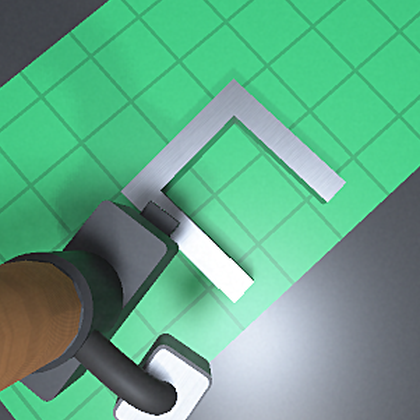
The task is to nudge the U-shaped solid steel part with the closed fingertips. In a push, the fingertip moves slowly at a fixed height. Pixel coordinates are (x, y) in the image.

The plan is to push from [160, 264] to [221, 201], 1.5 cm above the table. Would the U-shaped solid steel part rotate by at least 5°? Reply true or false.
true
